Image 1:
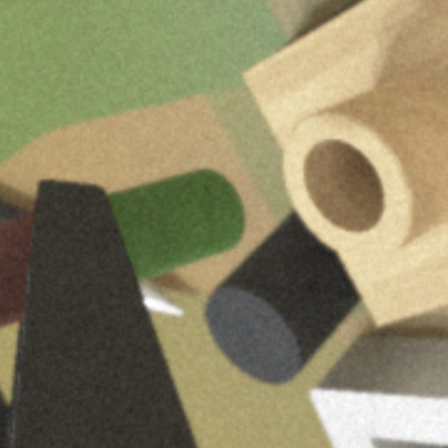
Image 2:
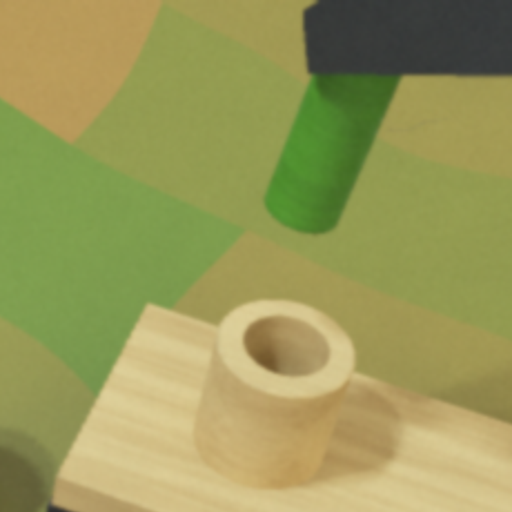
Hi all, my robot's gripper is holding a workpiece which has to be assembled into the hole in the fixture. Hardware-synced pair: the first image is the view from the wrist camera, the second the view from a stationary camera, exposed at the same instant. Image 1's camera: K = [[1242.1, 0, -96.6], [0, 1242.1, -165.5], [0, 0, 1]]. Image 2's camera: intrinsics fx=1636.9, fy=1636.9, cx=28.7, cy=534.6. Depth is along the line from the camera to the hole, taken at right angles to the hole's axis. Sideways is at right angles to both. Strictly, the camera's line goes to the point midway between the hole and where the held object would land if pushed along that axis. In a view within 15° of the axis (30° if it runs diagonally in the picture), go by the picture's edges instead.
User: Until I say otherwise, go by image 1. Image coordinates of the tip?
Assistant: (213, 209)
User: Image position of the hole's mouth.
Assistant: (342, 185)
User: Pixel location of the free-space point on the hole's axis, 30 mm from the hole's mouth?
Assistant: (190, 258)
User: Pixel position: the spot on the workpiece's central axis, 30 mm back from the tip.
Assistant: (42, 261)
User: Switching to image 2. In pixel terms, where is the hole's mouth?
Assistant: (286, 345)
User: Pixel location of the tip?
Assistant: (300, 211)
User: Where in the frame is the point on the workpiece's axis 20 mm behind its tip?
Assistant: (353, 82)
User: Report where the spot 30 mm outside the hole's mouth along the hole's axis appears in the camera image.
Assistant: (338, 172)
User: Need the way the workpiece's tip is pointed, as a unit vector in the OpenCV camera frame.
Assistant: [-0.21, 0.66, 0.72]
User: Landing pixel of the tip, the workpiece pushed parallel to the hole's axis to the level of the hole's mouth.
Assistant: (269, 320)
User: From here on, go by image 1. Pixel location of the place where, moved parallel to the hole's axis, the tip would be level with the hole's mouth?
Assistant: (309, 166)
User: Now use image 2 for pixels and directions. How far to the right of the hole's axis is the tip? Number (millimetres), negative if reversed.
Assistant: -3.3
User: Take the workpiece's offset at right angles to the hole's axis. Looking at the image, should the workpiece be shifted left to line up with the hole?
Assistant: No
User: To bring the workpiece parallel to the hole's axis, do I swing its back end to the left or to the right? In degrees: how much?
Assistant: Left, 5.8 degrees
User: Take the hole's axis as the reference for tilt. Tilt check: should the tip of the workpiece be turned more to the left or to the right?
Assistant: right
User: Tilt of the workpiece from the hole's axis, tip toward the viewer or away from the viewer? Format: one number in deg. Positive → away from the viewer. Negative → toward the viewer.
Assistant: -4.1
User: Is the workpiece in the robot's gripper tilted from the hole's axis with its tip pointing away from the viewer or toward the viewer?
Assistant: Toward
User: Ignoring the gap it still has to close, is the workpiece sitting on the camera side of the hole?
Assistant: No
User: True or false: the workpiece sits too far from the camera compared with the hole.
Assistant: True
